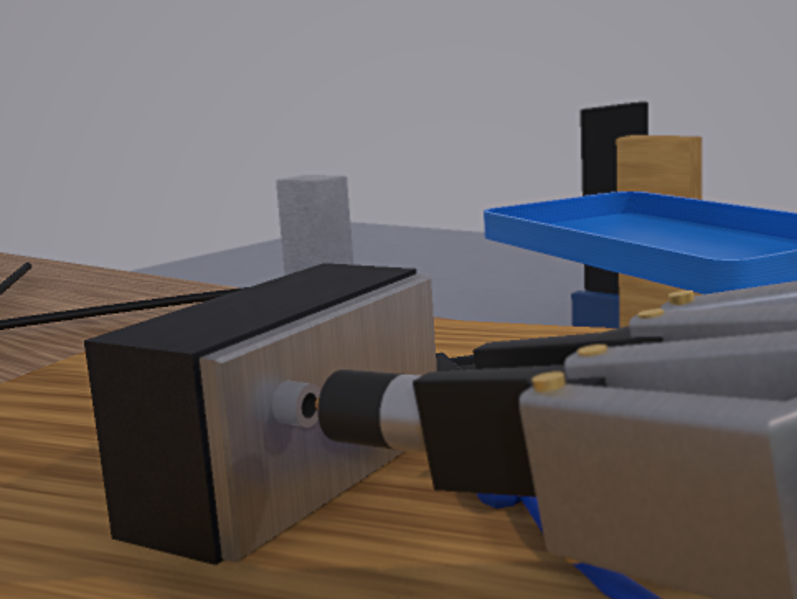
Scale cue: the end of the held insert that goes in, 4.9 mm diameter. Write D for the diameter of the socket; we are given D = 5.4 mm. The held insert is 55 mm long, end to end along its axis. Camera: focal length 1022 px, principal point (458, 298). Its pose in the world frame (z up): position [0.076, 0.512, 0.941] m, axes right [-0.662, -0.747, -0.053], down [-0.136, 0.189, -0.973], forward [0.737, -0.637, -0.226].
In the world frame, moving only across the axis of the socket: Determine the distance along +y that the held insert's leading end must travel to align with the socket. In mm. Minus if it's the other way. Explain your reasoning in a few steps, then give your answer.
Move toward the bottom of the picture ≈ 0.8 mm, along [-0.13, 0.37, -0.92]
Move to the far side ≈ 4.8 mm, along [0.30, -0.87, -0.39]
y: 0.8 × 0.37 + 4.8 × -0.87 = -3.9 mm
Answer: -3.9
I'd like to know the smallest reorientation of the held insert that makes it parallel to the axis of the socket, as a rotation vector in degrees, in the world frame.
[1, -3, 2]
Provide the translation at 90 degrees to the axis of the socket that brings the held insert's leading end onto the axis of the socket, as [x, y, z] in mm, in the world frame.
[1.3, -3.9, -2.6]
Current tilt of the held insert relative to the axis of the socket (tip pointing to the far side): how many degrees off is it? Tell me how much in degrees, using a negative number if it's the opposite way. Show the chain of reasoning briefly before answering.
If it were straight, the held insert would be seen about 54° from end-on
It's seen about 51° from end-on
Its rear end leans 54 - 51 = 3° to the near side, so its tip points to the far side
Answer: 3
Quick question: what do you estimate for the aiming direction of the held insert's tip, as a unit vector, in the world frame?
[0.96, 0.29, -0.05]
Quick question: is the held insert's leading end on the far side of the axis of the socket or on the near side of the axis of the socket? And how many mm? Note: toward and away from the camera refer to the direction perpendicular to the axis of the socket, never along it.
4.8 mm to the near side
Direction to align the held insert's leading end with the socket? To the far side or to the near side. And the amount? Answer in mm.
4.8 mm to the far side
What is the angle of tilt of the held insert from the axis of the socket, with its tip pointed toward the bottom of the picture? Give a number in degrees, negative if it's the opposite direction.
2
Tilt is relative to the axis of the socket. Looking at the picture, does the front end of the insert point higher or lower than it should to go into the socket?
lower
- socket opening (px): (309, 405)
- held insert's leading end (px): (321, 403)
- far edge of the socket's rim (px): (317, 406)
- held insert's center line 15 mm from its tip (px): (381, 409)
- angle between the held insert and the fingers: 6°
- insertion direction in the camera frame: [-0.87, -0.07, 0.49]
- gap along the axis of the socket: 6.3 mm
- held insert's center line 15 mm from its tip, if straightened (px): (383, 412)
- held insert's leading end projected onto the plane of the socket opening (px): (296, 399)
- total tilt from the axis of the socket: 4°
